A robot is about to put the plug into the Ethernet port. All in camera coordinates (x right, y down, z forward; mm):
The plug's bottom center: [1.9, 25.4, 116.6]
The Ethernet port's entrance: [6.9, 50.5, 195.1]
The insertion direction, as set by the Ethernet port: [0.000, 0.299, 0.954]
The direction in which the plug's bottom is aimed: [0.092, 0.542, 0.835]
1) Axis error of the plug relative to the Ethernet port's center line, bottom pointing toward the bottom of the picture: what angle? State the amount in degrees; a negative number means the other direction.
15.5

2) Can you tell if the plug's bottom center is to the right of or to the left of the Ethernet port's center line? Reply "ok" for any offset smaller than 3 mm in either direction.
left

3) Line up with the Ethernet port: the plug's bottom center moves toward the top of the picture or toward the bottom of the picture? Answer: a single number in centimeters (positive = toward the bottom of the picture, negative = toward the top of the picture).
0.05

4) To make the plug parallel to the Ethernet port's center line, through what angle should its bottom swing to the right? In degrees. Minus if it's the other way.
-5.3
